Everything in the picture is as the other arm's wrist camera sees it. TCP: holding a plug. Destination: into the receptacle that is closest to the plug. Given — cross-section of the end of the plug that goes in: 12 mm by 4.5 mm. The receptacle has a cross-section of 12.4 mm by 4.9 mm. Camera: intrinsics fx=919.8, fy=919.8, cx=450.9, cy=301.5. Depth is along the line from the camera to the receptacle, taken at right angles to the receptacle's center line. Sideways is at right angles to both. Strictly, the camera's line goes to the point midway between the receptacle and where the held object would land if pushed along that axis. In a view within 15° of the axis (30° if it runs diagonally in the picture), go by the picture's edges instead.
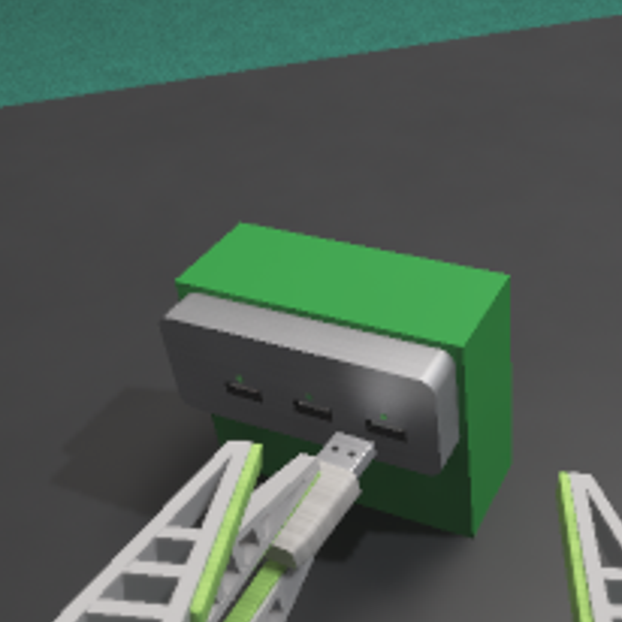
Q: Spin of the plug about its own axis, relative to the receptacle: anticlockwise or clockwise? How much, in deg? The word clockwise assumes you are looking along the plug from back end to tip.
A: 4° anticlockwise
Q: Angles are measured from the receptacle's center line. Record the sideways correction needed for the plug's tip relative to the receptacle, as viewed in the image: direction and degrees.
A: Left, 3°
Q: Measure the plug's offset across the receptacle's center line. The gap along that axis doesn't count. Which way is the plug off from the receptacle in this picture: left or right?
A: left
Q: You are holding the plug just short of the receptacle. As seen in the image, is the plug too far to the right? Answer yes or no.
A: No
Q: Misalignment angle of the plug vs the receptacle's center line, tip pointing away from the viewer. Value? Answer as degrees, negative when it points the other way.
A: -5
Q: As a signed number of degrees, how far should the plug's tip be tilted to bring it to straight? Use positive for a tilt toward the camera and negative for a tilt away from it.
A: -5°
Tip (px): (356, 442)
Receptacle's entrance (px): (386, 430)
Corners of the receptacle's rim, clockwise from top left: (364, 418), (405, 429), (407, 442), (366, 431)
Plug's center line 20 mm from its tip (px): (314, 496)
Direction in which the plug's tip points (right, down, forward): [0.47, -0.58, 0.66]
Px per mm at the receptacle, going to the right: 3.7
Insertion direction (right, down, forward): [0.39, -0.56, 0.73]
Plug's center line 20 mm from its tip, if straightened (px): (319, 495)
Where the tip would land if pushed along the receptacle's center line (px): (368, 425)
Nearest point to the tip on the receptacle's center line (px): (374, 447)
